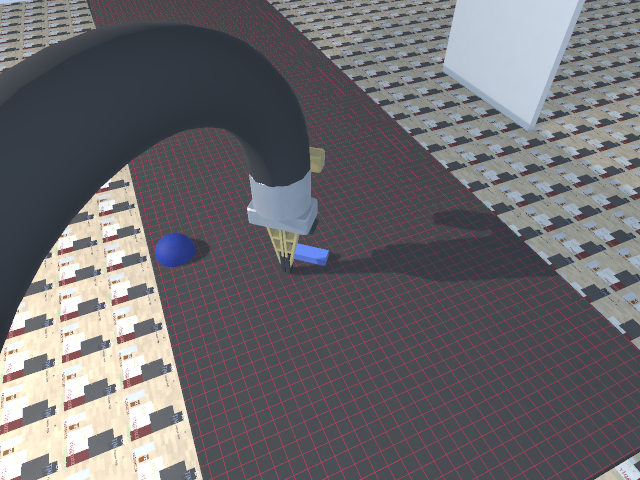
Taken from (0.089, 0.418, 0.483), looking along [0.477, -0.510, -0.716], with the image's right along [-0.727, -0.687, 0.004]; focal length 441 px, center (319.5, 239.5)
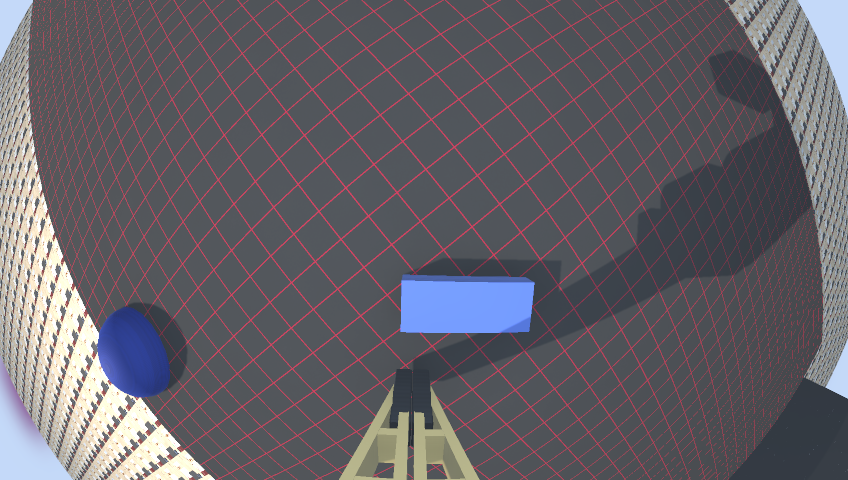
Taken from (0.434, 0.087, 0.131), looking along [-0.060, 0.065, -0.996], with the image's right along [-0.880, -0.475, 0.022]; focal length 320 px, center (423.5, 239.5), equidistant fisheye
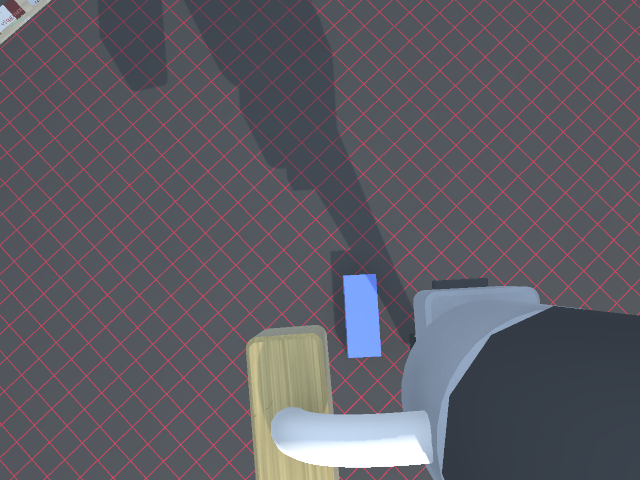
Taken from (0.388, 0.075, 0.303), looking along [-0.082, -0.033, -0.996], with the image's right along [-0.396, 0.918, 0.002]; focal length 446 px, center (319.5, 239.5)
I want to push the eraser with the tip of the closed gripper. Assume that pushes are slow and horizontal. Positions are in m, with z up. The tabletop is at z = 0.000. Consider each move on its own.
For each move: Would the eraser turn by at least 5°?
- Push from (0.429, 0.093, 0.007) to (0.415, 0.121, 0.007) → Yes.
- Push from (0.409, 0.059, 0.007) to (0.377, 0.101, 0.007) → Yes.
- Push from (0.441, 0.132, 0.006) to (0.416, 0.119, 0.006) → No.
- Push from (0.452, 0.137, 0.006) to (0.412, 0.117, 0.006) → No.
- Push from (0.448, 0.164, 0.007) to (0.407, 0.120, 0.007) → No.
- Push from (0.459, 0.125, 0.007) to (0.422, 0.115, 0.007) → No.
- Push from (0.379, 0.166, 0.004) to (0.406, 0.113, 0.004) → Yes.
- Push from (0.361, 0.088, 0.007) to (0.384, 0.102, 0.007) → No.
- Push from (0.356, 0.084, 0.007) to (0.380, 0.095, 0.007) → No.
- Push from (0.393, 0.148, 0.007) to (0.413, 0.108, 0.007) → Yes.
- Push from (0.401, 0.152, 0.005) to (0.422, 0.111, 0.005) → Yes.
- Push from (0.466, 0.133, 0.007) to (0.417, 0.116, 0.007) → No.
